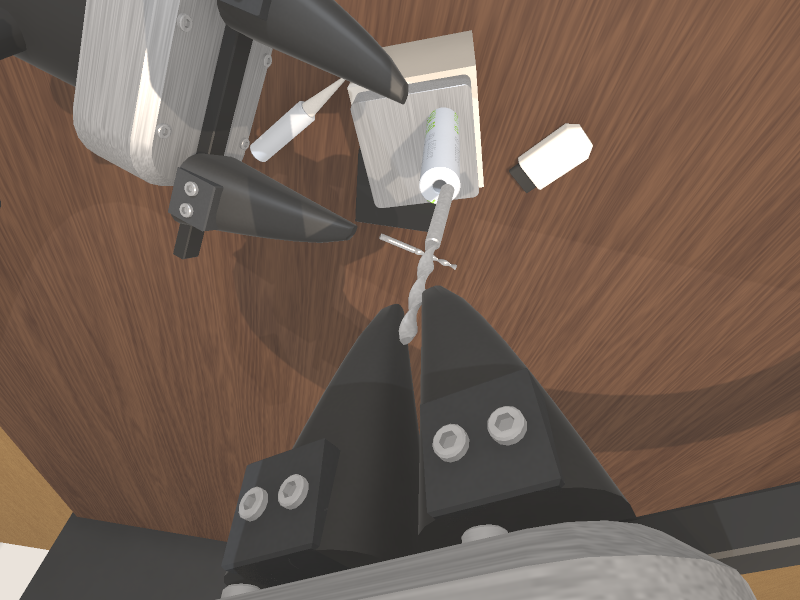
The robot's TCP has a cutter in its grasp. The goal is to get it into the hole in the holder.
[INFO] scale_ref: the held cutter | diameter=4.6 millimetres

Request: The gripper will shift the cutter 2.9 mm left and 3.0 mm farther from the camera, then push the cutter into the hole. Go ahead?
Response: No. Swing the cutter's tail end 8° right and 4° closer to the camera, pivoting on its leading end. Then make that move, and slide it straight in.

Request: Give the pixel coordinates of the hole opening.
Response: (439, 186)

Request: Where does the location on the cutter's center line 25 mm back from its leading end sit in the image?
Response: (434, 235)

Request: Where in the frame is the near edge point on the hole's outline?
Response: (439, 180)

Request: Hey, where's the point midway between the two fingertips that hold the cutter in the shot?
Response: (412, 302)

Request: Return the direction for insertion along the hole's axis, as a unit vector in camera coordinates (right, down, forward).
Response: [0.09, -0.68, 0.72]

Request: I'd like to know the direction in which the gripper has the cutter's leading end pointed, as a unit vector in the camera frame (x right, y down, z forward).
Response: [0.23, -0.72, 0.66]

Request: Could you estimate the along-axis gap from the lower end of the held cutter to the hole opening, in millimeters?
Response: 7.1

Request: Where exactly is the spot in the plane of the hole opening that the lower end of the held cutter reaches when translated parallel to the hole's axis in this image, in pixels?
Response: (448, 179)
